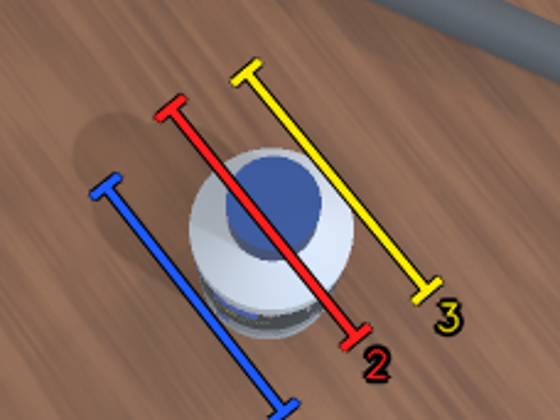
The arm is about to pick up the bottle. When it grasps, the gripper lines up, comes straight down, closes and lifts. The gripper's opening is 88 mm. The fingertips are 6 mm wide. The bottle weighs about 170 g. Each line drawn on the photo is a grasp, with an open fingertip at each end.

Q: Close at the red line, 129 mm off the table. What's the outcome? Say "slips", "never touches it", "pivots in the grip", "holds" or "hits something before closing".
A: holds
